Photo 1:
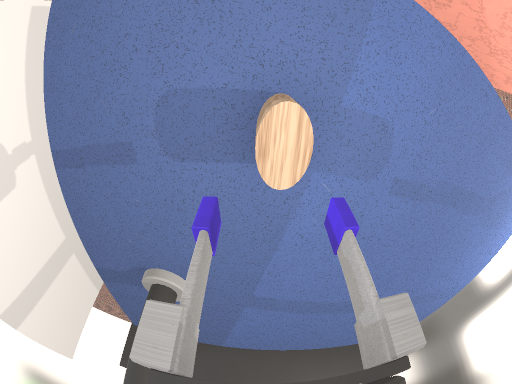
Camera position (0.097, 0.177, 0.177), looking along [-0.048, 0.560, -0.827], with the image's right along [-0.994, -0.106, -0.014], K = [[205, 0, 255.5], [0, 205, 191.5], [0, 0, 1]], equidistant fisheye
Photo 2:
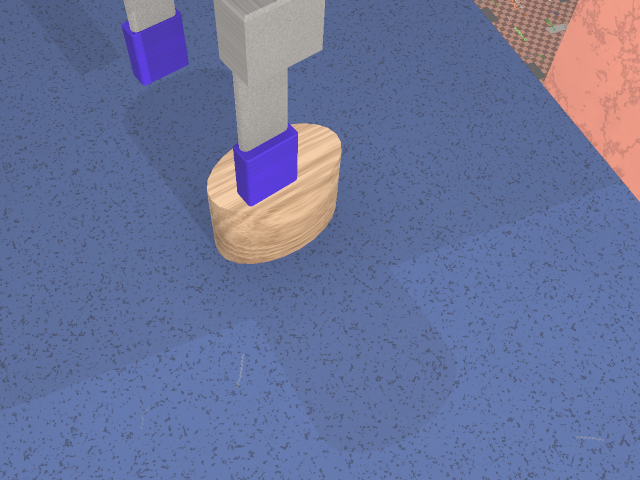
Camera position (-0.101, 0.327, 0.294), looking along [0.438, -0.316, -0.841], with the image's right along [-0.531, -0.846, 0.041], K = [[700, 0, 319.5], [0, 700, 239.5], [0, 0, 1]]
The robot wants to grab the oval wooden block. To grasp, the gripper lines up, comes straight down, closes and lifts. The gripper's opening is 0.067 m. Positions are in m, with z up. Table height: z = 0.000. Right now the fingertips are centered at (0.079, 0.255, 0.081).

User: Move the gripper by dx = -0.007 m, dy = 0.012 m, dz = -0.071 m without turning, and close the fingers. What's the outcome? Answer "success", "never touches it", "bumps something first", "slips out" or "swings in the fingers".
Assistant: slips out

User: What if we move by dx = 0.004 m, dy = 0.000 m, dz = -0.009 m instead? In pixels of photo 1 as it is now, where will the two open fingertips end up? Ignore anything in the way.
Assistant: (215, 201) and (317, 202)

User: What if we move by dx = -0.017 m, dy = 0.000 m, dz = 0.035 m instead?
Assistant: (244, 260) and (370, 254)
